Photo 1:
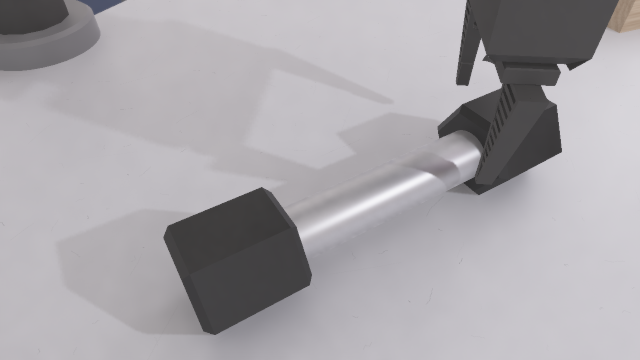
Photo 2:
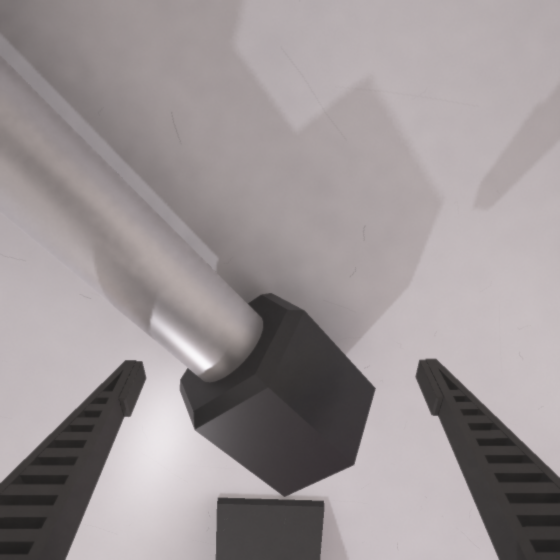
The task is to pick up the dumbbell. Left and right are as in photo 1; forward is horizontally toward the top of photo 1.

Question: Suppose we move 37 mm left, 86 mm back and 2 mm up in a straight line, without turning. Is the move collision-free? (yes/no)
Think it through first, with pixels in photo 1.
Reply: Path of the gripper's tip: (471, 125) to (428, 268)
Height above the table: 27 mm to 29 mm
After 31 mm, a finger hits the dumbbell at (458, 114).
Answer: no
